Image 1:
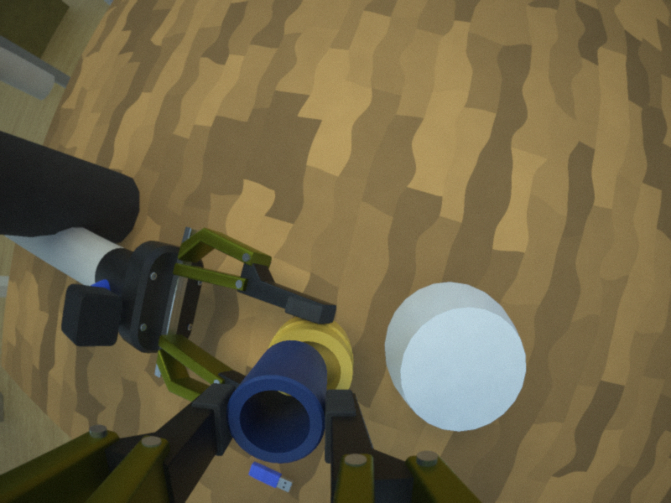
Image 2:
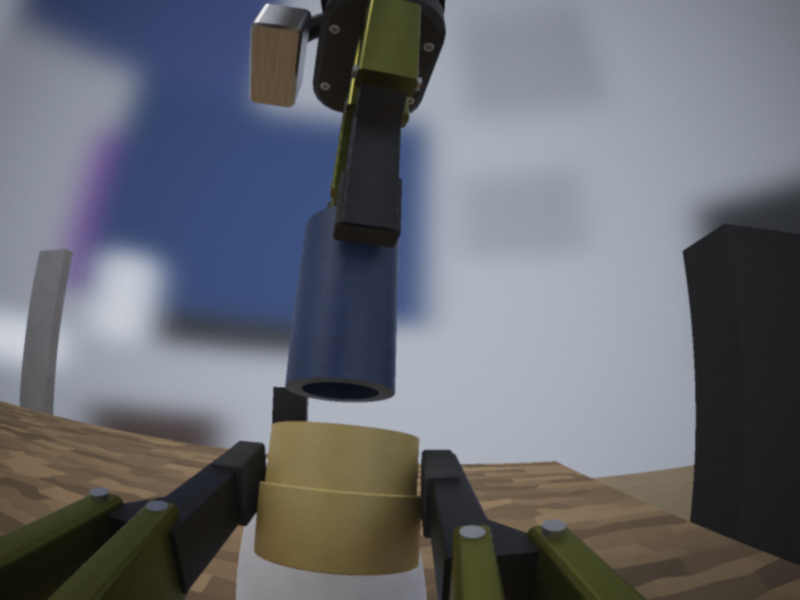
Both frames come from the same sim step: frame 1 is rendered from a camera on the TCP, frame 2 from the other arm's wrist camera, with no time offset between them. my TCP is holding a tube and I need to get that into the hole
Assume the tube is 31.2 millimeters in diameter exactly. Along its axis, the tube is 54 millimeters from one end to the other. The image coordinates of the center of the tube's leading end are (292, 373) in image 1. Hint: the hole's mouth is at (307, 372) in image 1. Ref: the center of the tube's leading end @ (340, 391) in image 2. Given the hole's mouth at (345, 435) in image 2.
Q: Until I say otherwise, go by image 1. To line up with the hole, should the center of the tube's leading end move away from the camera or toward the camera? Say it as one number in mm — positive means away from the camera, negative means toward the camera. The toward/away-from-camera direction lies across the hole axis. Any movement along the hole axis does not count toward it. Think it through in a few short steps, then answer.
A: Image 1: tip at (292, 373), hole at (307, 372)
Image 2: tip at (340, 391), hole at (345, 435)
Let g be the gap along the axis, d the offset away from image 1's camera, and s the offset to the right in image 1
s ≈ -6.8 mm
In image 1 it looks 1.7 mm out along the axis: 0.33 g + 0.94 d + 0.06 s = 1.7
In image 2 it looks 12.2 mm out along the axis: 0.99 g + 0.01 d - 0.13 s = 12.2
Solving: g = 11.4 mm, d = -1.8 mm
So: 1.8

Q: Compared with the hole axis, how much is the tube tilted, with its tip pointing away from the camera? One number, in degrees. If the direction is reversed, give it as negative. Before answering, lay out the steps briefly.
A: If it were straight, the tube would be seen about 20° from end-on
It's seen about 18° from end-on
Its tail end leans 20 - 18 = 2° toward the camera, so its tip points away from the camera
So: 2

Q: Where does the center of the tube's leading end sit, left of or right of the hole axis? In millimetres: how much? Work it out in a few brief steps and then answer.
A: Tip at (292, 373), hole at (307, 372)
Gap along the axis ≈ 11.4 mm
Pushed straight in, it lands at (294, 365)
Its miss has a component of 14.3 px left
Scale that way ≈ 2.09 px/mm
Offset = 14.3 / 2.09 = 6.8 mm
So: left, 6.8 mm
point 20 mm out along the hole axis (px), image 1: (305, 387)
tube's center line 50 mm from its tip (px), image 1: (276, 418)
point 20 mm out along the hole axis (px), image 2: (351, 370)
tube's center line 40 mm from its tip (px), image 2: (349, 267)
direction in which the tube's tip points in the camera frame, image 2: [-0.02, 0.91, -0.42]
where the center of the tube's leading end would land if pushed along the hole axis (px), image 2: (336, 431)
